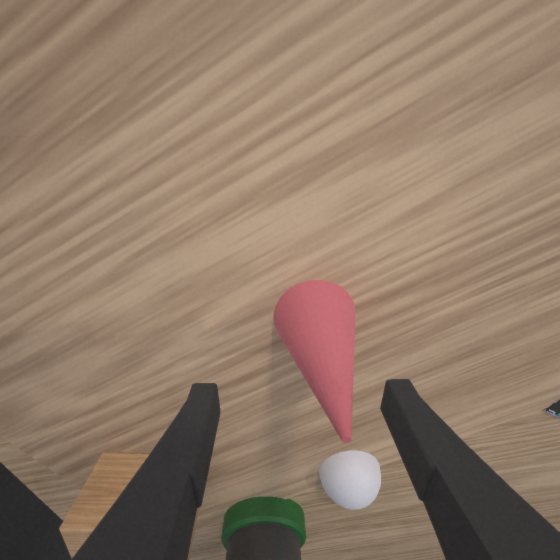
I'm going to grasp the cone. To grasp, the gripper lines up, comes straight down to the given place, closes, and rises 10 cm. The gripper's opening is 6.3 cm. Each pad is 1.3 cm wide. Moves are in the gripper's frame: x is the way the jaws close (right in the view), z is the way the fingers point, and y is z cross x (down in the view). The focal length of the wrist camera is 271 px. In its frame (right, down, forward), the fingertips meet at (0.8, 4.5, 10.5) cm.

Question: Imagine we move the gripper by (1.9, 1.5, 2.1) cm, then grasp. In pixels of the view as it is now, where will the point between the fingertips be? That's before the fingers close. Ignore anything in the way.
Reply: (335, 383)

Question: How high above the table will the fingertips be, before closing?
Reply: 6.9 cm

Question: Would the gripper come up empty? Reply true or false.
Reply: false

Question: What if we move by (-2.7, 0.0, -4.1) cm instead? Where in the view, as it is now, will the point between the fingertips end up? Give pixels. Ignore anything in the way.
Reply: (205, 534)

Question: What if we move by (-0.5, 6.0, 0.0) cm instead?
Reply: (287, 488)
